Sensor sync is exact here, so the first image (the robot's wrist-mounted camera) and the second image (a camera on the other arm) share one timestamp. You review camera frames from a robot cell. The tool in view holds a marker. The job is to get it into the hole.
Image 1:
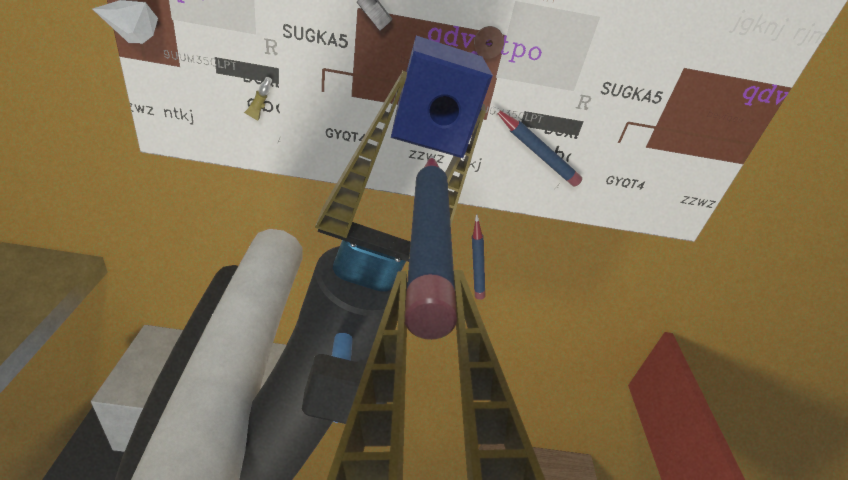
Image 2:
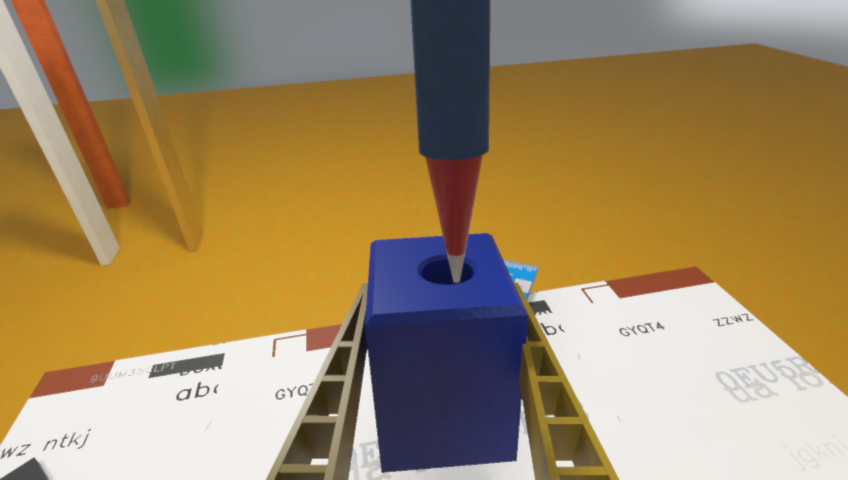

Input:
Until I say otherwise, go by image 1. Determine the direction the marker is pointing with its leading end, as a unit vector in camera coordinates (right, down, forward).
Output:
[0.02, -0.50, 0.87]
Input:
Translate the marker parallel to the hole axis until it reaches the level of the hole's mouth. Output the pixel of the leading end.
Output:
(431, 150)
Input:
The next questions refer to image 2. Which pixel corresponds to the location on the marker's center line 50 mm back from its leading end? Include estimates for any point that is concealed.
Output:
(452, 84)
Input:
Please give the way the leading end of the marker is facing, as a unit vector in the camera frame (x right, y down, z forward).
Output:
[0.05, 0.90, 0.44]
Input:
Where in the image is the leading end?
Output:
(456, 281)
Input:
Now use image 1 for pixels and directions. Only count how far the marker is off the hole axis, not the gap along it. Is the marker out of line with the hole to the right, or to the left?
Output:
left
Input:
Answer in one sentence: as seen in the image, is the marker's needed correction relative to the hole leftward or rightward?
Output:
Its needed correction is rightward.
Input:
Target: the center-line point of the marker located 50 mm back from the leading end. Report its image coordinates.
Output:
(431, 192)
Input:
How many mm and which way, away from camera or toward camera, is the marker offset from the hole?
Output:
22.6 mm away from the camera.
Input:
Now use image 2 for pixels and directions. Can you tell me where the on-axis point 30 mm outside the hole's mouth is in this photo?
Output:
(446, 179)
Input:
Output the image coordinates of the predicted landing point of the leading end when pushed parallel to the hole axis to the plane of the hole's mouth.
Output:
(456, 312)
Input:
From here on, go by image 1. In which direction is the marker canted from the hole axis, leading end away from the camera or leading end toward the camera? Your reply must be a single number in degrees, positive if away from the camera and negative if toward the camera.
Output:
1
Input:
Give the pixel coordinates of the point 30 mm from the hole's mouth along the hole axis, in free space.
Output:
(446, 127)
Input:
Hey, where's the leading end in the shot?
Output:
(431, 156)
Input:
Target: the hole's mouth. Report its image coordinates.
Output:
(444, 111)
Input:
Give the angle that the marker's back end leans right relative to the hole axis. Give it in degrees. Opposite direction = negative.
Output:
-1
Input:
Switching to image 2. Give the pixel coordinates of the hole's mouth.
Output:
(447, 268)
